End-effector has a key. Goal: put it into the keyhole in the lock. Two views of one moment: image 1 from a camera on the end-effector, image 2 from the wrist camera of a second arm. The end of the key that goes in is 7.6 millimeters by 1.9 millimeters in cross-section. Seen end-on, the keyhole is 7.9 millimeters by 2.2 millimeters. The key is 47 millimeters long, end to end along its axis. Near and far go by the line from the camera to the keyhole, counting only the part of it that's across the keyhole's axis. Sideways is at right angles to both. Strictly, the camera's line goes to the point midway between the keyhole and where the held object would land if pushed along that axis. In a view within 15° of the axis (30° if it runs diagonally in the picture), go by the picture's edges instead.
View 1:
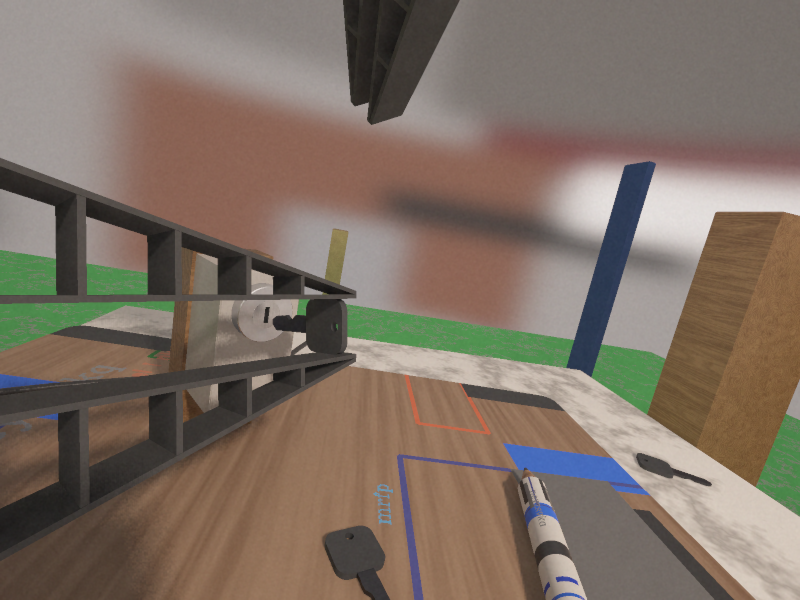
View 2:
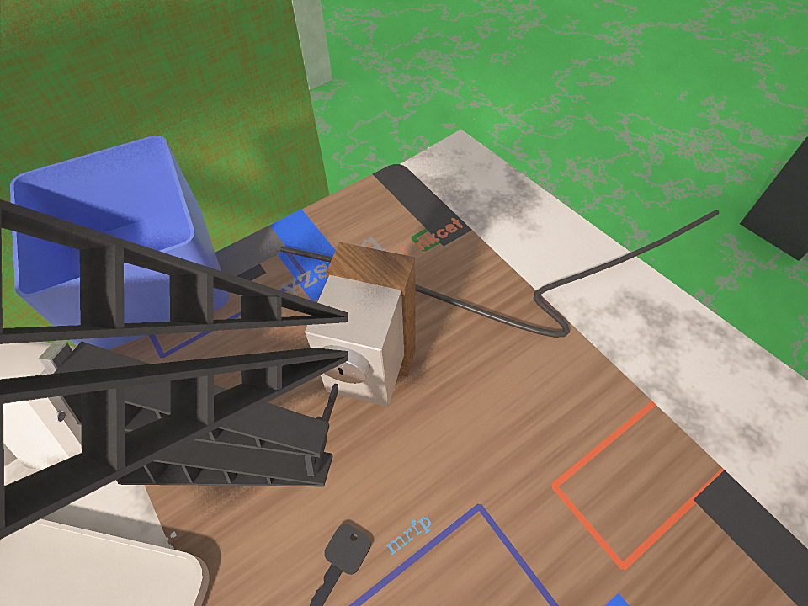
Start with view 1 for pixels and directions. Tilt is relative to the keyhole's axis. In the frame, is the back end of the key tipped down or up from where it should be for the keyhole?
up
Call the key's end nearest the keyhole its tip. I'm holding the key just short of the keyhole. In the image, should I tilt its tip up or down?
Up
